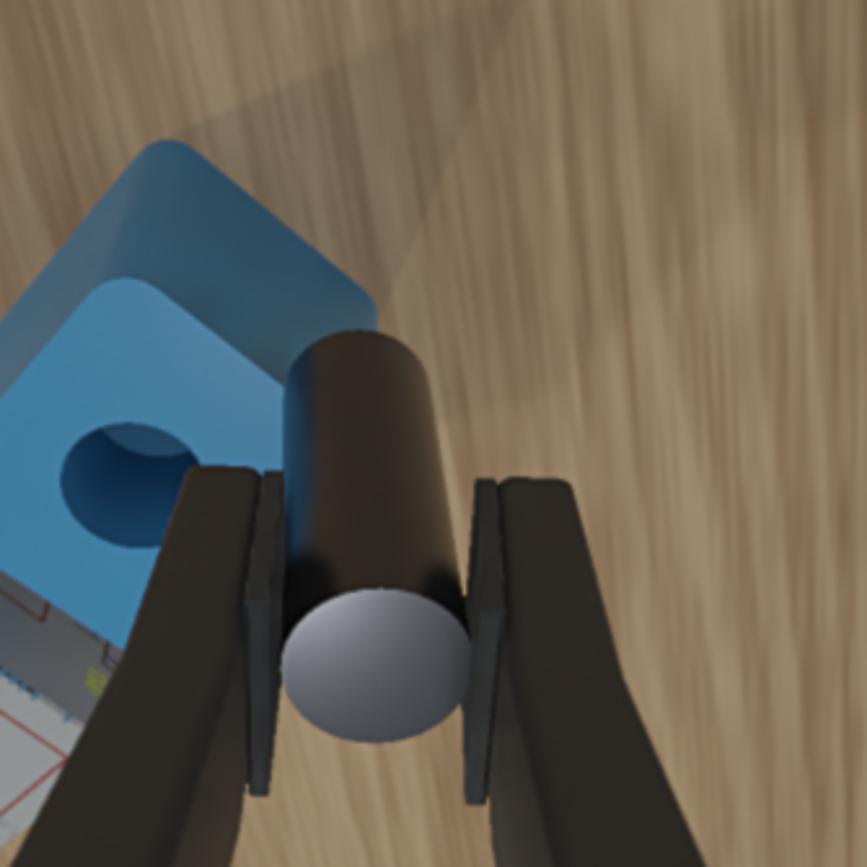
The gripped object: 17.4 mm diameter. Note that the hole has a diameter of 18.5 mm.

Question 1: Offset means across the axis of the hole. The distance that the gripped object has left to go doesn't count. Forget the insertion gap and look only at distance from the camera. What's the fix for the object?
Move it away from the camera.
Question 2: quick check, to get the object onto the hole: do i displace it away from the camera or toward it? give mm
away from the camera, 20 mm
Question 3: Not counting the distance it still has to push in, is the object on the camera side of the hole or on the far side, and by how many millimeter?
On the camera side, 20 mm.
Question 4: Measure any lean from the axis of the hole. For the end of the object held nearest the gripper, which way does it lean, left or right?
right
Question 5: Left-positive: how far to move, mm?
25 mm
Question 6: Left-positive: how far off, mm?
-25 mm
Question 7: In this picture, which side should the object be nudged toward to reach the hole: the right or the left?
It should be nudged toward the left.
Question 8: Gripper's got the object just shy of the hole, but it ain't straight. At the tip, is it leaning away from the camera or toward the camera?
Away
